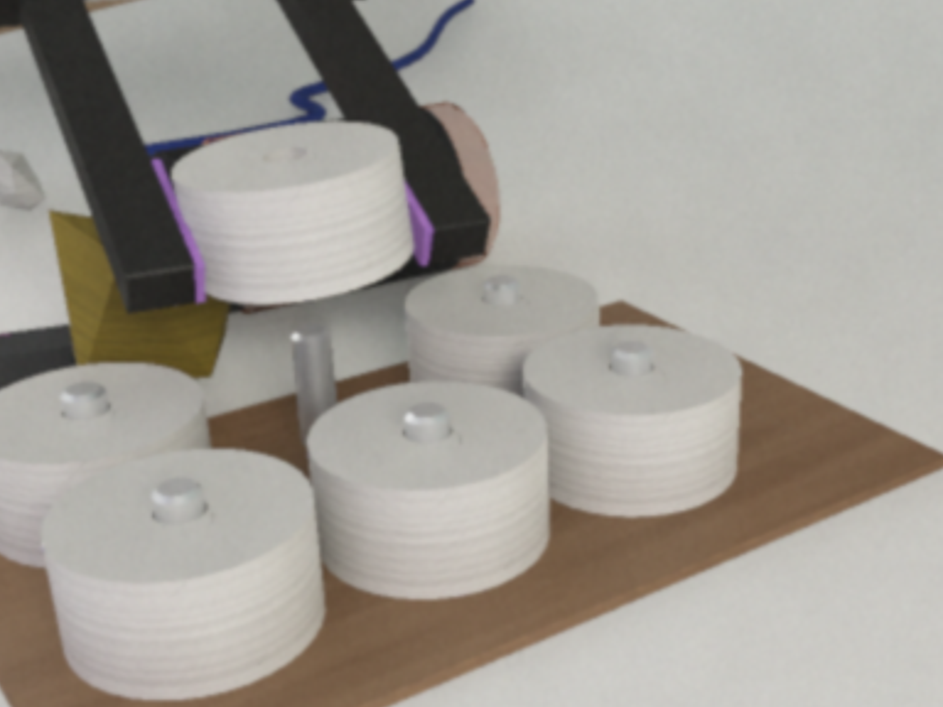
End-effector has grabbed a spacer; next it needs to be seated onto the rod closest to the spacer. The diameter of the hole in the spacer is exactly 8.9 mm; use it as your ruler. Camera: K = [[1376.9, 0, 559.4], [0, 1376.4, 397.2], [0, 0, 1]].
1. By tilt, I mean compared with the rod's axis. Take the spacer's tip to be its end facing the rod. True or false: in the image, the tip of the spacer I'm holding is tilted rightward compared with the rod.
True
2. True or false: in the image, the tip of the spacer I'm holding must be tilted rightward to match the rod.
False
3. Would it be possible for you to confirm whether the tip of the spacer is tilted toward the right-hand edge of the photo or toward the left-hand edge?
It is tilted toward the right-hand edge.
